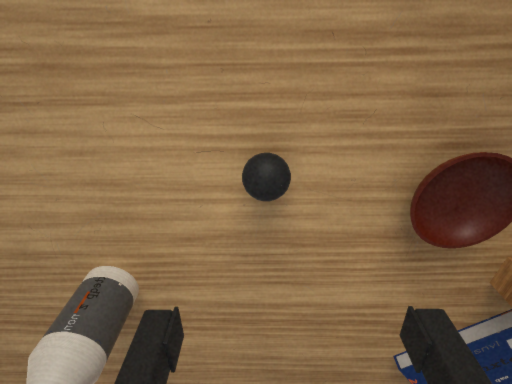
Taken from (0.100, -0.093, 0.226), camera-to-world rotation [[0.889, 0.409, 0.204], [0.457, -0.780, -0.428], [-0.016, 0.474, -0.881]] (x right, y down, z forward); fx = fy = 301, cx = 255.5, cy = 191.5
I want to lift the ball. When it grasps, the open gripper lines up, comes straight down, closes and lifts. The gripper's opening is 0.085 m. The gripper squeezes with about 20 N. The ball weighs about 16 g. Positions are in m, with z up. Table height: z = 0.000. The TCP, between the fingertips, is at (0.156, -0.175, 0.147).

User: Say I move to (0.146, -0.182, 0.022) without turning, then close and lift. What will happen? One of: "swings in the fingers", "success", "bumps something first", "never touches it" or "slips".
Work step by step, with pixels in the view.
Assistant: Open fingertips: (204, 182) and (317, 180)
Their height above the table: 0.022 m
Way in: clear.
The fingers overlap it by 0.015 m from their tips.
Width at the pads: 0.035 m
Once gripped, the pads press on it about 10° from head-on.
Weight: about 16 g
Center of mass: (266, 177), 0.002 m horizontally from the middle of where it's gripped
The pads can hold that.
Answer: success
